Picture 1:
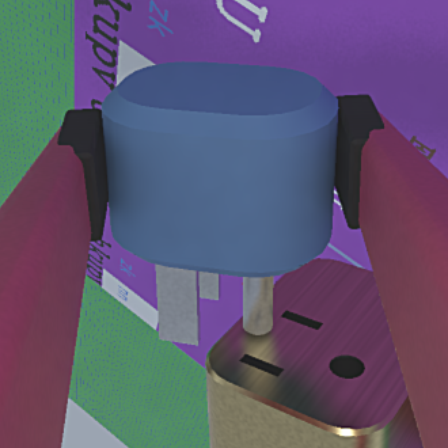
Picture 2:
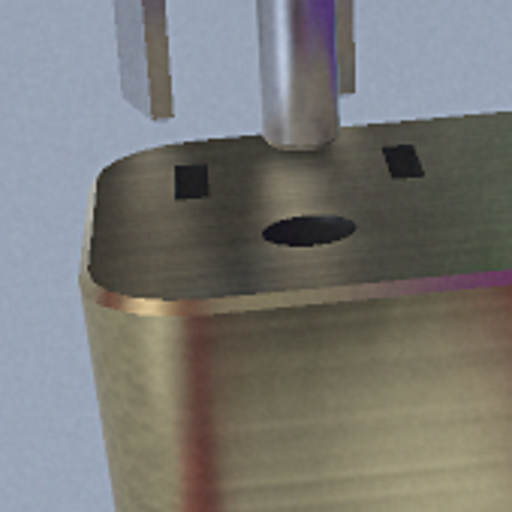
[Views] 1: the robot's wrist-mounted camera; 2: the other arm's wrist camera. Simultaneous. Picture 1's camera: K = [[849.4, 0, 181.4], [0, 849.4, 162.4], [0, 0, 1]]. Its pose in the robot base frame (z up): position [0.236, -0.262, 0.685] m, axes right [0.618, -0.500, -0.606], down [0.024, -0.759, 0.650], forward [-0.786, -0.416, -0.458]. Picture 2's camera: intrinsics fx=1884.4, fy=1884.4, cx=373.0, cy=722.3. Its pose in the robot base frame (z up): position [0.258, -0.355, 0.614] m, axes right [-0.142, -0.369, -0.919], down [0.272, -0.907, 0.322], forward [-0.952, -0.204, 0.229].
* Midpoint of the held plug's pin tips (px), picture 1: [221, 322]
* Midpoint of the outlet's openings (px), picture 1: [311, 353]
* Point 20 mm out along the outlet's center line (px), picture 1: [313, 242]
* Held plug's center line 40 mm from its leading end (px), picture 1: [218, 88]
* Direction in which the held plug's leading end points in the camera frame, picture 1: [0.03, 0.91, 0.42]
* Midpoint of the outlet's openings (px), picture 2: [302, 197]
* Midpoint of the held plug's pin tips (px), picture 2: [267, 119]
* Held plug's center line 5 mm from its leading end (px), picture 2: [263, 38]
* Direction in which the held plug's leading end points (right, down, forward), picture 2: [0.02, 0.84, 0.54]
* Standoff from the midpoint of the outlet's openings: 0.4 mm
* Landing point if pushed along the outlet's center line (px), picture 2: [267, 125]
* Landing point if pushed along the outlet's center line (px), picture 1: [221, 324]
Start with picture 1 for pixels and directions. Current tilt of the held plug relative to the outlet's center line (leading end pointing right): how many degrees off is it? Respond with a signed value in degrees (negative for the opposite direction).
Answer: -1
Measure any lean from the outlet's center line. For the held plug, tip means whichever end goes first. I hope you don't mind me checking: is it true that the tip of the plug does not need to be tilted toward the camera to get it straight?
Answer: Yes
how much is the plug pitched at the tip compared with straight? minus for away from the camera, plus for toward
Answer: +2°
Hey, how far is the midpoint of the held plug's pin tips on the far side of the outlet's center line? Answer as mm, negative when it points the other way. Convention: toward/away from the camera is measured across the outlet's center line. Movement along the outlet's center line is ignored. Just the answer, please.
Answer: +6.9
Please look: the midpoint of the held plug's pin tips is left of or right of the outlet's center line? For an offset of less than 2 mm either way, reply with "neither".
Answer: Left
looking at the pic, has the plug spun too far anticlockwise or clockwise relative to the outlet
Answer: anticlockwise
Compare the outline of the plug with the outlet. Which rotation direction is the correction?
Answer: Clockwise
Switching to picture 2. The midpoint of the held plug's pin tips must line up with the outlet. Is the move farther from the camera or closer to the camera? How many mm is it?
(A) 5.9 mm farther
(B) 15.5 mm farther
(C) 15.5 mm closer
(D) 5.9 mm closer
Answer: C
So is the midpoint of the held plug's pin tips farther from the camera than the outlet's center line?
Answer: Yes
